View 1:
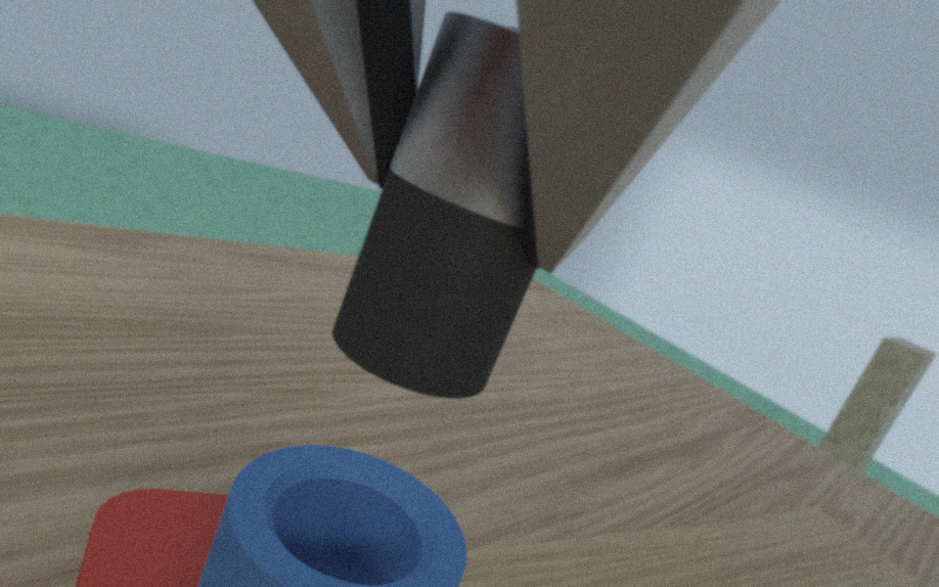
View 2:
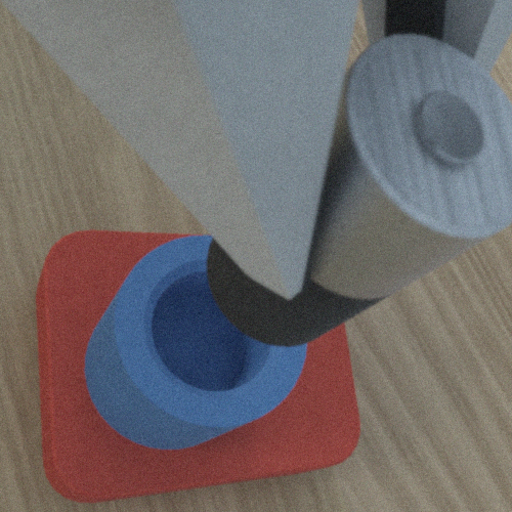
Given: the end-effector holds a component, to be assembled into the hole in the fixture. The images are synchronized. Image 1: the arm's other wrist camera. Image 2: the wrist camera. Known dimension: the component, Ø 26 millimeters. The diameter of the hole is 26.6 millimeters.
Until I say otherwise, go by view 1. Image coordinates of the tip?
(410, 356)
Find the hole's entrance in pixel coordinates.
(353, 517)
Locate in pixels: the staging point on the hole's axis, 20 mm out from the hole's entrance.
(392, 418)
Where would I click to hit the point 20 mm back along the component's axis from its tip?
(455, 242)
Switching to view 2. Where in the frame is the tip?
(278, 275)
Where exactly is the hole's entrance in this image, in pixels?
(217, 327)
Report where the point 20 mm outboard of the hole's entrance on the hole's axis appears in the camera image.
(250, 298)
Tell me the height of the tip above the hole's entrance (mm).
31.0
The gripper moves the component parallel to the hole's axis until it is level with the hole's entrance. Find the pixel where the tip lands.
(221, 323)
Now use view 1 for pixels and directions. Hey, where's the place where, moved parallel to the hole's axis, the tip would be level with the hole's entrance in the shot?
(348, 513)
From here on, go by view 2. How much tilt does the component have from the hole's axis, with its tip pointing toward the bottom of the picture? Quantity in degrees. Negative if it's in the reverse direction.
0
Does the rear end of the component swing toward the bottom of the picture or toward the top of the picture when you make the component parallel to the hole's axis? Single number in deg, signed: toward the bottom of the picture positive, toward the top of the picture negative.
0
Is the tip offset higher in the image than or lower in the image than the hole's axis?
Higher
